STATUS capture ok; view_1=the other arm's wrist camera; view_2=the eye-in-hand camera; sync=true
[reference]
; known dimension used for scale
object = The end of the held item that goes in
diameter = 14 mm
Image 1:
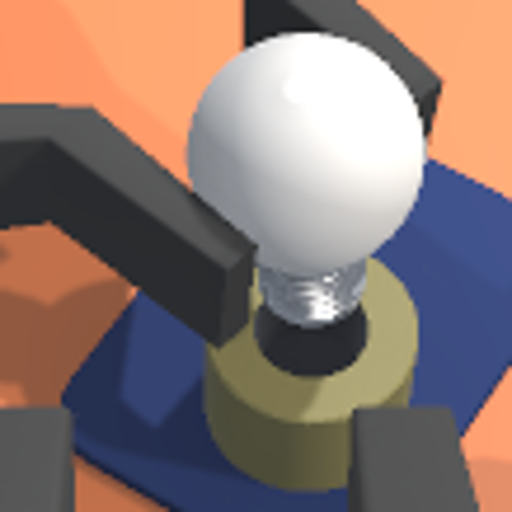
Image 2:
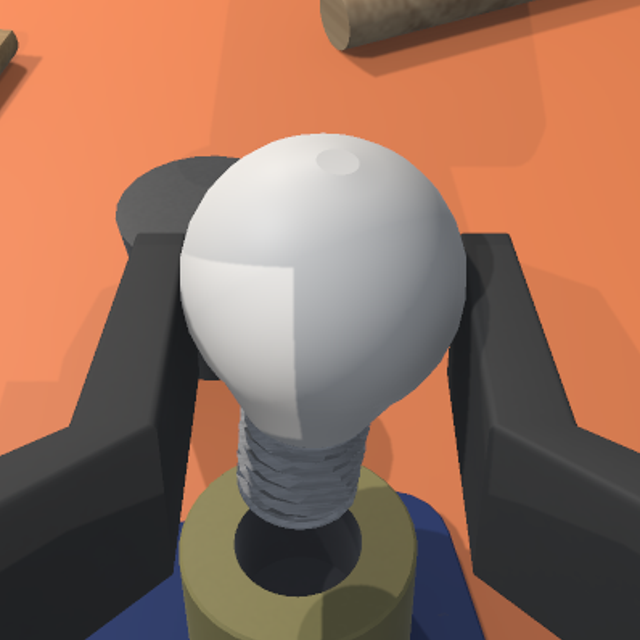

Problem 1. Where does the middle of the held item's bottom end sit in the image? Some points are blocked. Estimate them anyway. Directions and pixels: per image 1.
(312, 280)

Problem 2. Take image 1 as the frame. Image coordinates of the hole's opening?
(311, 328)

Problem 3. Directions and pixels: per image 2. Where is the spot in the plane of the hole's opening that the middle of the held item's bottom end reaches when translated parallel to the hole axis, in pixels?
(298, 543)

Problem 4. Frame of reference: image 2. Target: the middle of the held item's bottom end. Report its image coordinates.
(296, 481)

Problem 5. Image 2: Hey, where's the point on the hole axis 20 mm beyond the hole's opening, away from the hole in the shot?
(295, 427)

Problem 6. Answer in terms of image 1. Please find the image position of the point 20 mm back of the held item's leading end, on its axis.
(307, 200)

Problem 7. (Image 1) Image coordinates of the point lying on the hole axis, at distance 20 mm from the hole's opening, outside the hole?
(317, 244)

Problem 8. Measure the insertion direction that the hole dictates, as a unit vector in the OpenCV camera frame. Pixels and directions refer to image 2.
[0.00, 0.77, 0.63]

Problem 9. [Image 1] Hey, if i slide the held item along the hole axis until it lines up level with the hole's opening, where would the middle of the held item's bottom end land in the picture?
(309, 326)

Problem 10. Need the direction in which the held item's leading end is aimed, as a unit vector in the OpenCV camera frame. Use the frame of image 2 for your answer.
[-0.10, 0.77, 0.63]

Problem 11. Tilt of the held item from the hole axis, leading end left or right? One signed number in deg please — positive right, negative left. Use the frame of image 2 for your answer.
-6

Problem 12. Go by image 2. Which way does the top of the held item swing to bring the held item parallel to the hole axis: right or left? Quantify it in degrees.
6 degrees left

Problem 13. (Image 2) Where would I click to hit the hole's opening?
(298, 540)

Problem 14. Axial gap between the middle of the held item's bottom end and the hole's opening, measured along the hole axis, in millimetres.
11 mm
